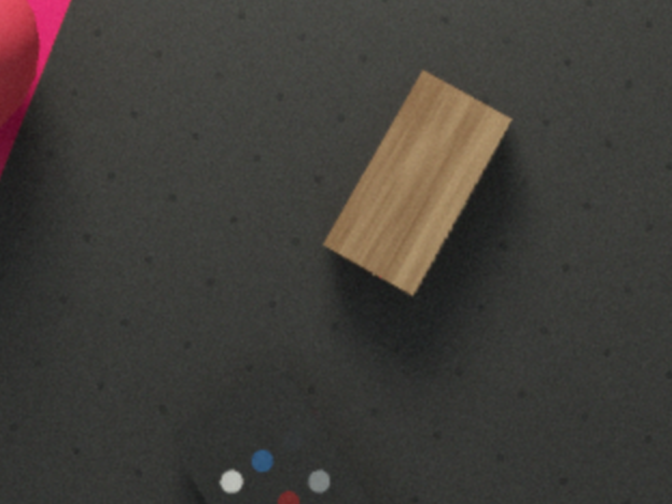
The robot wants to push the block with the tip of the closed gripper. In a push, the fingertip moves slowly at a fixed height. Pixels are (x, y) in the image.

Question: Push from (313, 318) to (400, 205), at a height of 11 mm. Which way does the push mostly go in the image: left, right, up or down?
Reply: up

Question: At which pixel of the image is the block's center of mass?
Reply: (418, 184)

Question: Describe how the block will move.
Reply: It slides along with almost no turn.
